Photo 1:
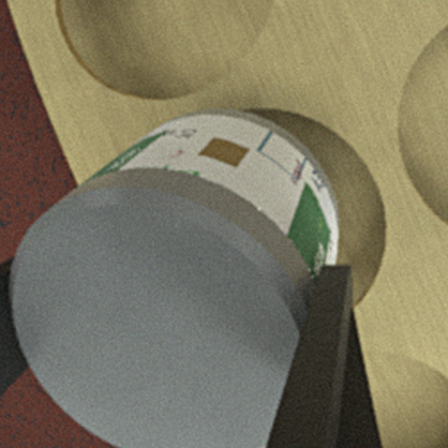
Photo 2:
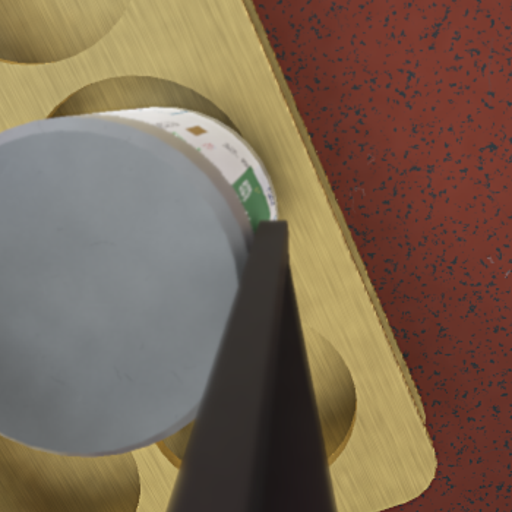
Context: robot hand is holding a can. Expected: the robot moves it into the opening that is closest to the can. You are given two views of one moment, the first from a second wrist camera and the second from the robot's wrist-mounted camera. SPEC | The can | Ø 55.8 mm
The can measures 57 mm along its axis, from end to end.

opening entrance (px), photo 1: (264, 230)
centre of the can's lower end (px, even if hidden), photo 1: (226, 218)
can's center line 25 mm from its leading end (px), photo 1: (198, 265)
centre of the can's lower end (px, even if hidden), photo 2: (169, 216)
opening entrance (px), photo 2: (142, 192)
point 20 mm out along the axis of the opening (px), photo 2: (116, 220)
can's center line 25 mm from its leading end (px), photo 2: (138, 242)
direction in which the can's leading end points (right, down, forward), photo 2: [0.02, -0.08, 1.00]
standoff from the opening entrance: 5.8 mm
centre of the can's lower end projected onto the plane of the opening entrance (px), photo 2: (175, 208)
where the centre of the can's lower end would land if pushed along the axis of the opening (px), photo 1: (232, 212)
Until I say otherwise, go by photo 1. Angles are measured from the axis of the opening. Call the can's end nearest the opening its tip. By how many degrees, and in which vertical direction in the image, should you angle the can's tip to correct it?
8° down
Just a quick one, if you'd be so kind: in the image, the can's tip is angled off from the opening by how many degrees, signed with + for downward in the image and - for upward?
-8°
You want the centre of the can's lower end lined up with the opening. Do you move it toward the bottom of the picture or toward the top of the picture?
down
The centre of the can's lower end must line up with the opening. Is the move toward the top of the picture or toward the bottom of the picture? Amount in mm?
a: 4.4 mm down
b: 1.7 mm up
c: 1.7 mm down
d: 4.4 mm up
a
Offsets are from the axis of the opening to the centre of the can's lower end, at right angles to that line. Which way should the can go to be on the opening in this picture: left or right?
right
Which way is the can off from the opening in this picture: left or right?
left
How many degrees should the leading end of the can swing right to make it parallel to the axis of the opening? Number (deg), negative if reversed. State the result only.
0
